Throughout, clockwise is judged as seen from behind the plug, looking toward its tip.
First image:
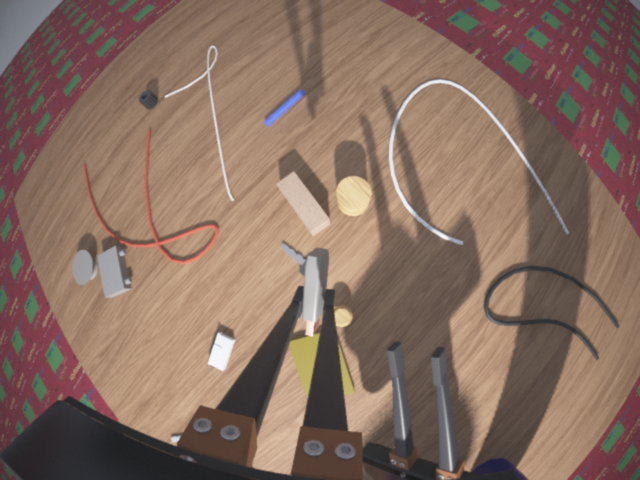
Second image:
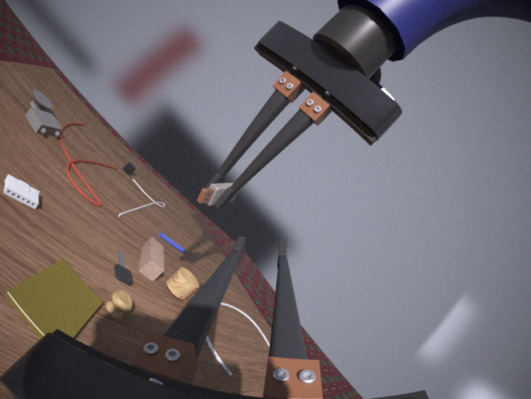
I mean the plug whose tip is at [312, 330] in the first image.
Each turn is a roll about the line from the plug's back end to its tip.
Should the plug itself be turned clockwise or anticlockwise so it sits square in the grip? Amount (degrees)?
13° anticlockwise

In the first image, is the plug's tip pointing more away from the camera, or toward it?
Away
